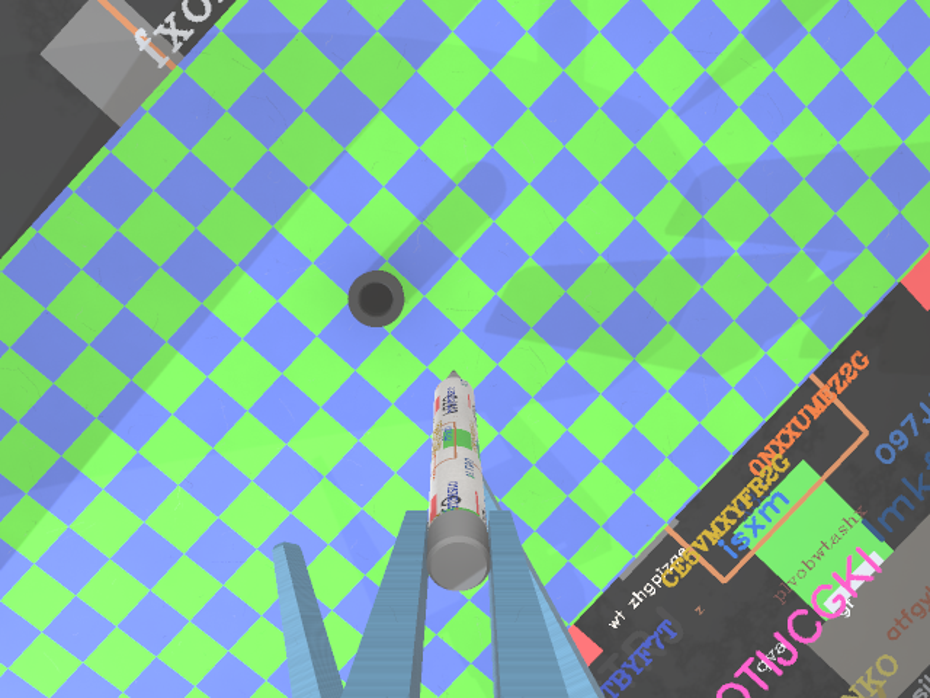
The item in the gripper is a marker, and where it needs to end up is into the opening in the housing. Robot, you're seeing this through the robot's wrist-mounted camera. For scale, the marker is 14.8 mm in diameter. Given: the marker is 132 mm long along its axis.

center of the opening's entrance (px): (376,299)
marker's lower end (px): (453,371)
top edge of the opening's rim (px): (375,282)
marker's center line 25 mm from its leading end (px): (454,394)
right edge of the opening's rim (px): (392,299)
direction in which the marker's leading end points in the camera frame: [-0.02, -0.30, 0.95]
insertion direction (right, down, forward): [-0.10, -0.12, 0.99]
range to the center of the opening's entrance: 32.1 cm
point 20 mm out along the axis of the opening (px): (374,301)
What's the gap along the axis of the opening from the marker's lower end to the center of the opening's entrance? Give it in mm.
Unclear when looking along the axis: roughly 18 to 51 mm. A side view would settle it.
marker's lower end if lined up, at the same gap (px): (373,304)
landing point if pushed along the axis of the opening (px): (446,357)
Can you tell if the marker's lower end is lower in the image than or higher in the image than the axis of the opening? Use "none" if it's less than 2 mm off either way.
lower
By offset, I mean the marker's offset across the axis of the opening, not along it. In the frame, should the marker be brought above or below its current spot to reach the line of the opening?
Above
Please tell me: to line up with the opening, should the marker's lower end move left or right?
left
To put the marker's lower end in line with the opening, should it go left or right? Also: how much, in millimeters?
32.3 mm left
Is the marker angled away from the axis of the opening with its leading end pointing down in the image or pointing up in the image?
up
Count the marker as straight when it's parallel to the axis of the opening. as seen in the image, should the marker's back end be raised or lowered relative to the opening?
it should be raised.
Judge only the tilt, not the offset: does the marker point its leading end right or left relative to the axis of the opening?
right
